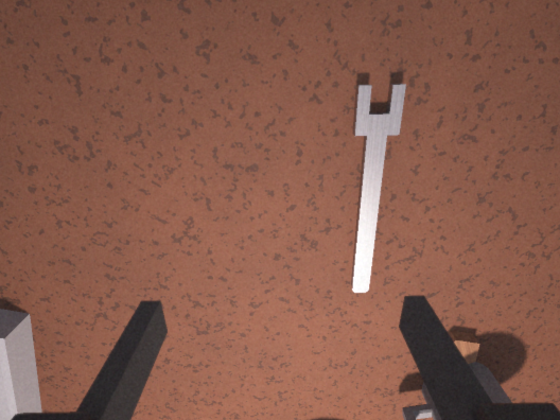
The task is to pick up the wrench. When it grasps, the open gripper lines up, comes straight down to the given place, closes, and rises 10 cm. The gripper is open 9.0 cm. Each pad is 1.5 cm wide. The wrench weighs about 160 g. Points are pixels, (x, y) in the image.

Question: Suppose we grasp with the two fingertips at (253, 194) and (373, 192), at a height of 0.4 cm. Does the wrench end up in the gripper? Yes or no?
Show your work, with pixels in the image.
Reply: Way in: a finger hits the wrench at (373, 203).
Answer: No
